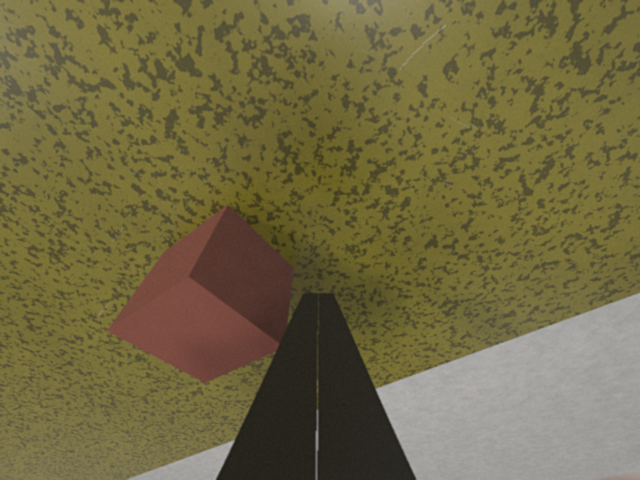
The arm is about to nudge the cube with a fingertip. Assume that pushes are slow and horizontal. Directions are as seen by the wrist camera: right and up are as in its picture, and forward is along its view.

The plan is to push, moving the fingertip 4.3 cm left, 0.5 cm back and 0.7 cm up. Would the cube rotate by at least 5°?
Yes
